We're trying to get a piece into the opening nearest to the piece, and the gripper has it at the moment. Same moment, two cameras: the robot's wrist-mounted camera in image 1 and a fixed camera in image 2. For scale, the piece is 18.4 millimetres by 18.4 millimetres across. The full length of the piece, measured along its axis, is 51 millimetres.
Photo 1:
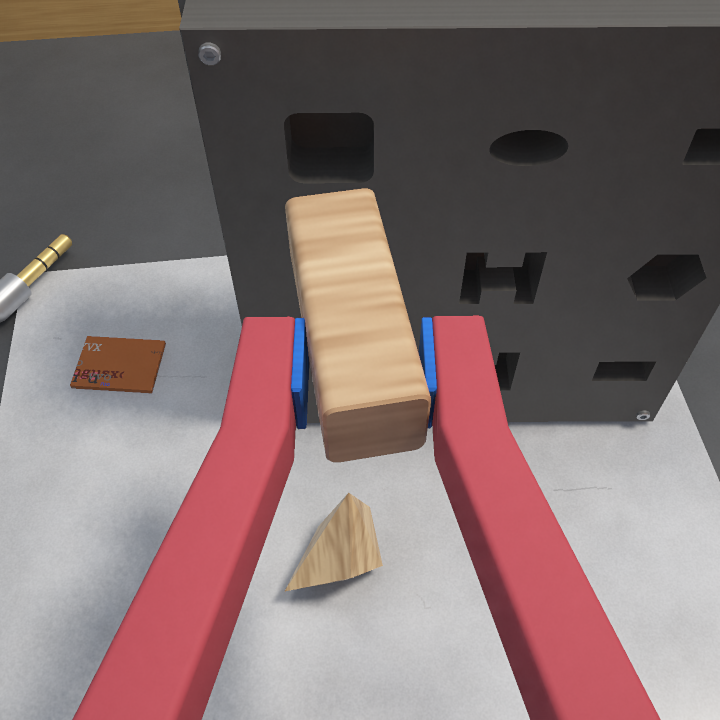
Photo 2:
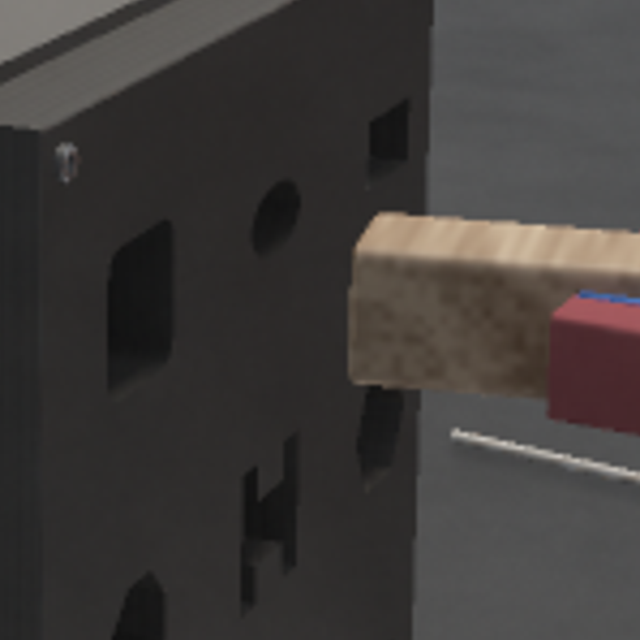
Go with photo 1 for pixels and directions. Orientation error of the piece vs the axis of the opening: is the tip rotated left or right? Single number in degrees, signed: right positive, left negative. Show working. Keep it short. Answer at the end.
Tip at [330, 224]
50 mm back along its center line: [375, 425]
If it were straight, that would be at [325, 429]
The difference has a component of 50.4 px right
At about 5.74 px/mm, that's 50.4 / 5.74 = 8.8 mm
Its rear end leans asin(8.8 / 50) = 10° that way, so its tip points left
Answer: -10

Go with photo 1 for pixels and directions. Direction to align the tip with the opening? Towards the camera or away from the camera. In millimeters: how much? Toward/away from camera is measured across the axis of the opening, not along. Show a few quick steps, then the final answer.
Photo 1: tip at [330, 224], opening at [330, 149]
Photo 2: tip at [362, 297], opening at [141, 309]
Let g be the gap along the axis, d the offset away from photo 1's camera, and s the offset to the right in photo 1
s ≈ 0.7 mm
In photo 1 it looks 15.1 mm out along the axis: 0.64 g + 0.77 d = 15.1
In photo 2 it looks 28.0 mm out along the axis: 0.92 g + 0.11 d + 0.38 s = 28.0
Solving: g = 30.9 mm, d = -6.0 mm
Answer: Away, 6.0 mm

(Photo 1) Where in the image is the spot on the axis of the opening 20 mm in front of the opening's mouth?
[328, 208]

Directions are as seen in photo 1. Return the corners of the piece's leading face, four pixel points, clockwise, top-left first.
[286, 198], [371, 187], [371, 247], [293, 257]

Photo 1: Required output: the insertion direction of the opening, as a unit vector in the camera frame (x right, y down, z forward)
[0.00, -0.81, 0.58]

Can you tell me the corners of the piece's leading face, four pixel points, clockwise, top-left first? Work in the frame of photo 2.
[376, 213], [373, 340], [348, 382], [352, 251]

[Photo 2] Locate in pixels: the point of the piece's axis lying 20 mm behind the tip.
[516, 309]

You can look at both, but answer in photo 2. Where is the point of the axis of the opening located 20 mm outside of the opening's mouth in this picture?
[281, 330]

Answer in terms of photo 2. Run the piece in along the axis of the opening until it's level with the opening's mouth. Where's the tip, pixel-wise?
[145, 266]

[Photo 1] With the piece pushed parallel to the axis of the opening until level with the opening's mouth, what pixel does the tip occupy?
[333, 130]

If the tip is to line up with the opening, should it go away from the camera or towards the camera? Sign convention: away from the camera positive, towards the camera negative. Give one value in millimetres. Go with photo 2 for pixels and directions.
0.9

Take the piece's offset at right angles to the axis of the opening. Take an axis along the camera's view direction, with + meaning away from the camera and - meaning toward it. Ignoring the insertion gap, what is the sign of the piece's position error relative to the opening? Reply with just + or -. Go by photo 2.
-
